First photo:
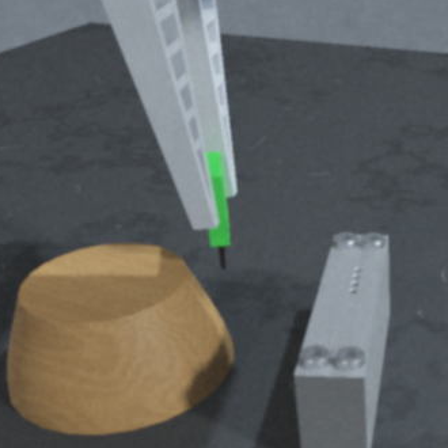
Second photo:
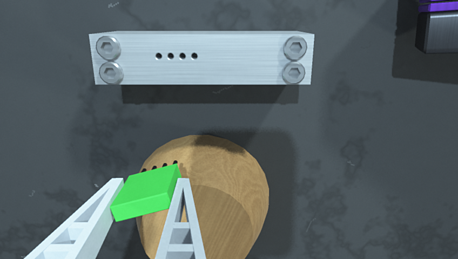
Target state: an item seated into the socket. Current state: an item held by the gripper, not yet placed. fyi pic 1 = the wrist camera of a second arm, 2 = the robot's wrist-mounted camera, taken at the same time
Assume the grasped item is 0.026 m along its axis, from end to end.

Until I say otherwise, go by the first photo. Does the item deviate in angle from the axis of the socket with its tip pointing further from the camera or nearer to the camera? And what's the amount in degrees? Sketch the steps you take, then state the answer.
Tip at (223, 258)
20 mm back along its center line: (214, 185)
If it were straight, that would be at (212, 184)
The difference has a component of 0.6 px nearer to the camera
At about 1.62 px/mm, that's 0.6 / 1.62 = 0.4 mm
Its rear end leans asin(0.4 / 20) = 1° that way, so its tip points further from the camera
Answer: 1° further
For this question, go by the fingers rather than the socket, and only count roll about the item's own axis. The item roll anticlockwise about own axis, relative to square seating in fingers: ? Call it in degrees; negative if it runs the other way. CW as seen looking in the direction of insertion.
15
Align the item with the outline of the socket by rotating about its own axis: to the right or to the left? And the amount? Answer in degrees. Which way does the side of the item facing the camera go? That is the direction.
15° left
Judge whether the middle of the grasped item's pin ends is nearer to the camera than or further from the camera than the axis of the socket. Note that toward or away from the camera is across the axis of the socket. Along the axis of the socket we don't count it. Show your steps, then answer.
Tip at (223, 258), socket at (355, 280)
Gap along the axis ≈ 1.8 mm
Pushed straight in, it lands at (223, 264)
Its miss has a component of 27.3 px further from the camera
Scale that way ≈ 1.91 px/mm
Offset = 27.3 / 1.91 = 14.3 mm
Answer: Further
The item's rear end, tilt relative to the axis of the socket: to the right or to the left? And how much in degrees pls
1° right
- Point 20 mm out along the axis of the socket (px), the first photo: (352, 205)
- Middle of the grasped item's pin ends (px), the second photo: (160, 166)
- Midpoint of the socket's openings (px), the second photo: (176, 56)
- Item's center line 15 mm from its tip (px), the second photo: (150, 187)
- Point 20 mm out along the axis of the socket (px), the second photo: (163, 65)
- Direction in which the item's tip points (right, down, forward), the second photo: [-0.01, -0.30, 0.95]
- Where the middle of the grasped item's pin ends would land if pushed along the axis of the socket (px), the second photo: (161, 163)
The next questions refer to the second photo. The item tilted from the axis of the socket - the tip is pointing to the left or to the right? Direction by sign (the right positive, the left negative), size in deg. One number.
-1
